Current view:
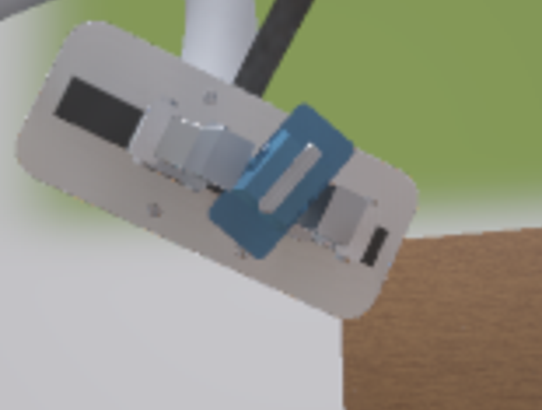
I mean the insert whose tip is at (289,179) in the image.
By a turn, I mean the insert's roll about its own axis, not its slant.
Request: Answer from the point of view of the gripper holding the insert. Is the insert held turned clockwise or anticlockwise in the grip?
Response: Anticlockwise

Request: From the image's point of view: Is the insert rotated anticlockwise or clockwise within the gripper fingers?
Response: Clockwise
